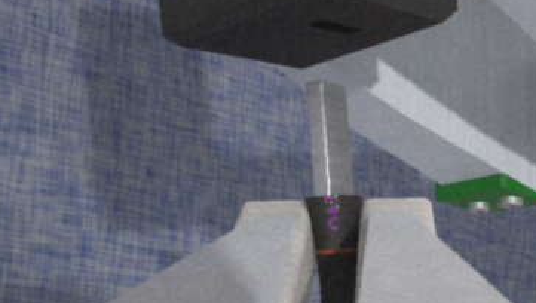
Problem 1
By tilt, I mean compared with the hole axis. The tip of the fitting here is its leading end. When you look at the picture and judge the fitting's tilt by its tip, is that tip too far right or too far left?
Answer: The tip is too far right.
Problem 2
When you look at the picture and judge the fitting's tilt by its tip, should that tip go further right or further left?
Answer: The tip should go further left.
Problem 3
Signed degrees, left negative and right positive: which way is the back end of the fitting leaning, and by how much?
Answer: -1.6°
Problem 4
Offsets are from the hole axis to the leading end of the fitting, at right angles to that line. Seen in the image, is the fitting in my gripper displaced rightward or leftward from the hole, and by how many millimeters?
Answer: Leftward, 2 mm
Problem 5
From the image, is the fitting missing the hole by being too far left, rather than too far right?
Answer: Yes
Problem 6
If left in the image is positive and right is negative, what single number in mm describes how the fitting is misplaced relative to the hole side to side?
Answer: +2 mm
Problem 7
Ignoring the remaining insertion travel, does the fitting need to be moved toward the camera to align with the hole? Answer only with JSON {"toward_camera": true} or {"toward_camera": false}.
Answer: {"toward_camera": true}
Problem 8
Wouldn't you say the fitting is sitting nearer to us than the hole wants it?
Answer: No
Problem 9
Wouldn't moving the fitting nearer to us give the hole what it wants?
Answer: Yes
